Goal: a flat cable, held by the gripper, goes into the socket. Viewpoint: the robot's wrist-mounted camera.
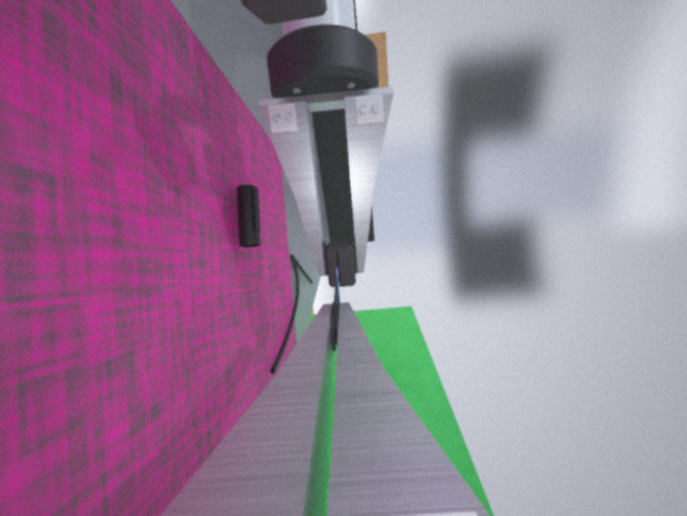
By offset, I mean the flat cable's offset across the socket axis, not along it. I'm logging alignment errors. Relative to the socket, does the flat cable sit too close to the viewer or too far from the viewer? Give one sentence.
It sits too far from the viewer.
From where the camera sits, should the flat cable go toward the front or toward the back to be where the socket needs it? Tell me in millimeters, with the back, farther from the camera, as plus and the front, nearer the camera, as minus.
-5 mm
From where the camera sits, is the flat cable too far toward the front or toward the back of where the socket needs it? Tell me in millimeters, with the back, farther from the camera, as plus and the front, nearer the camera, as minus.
+5 mm
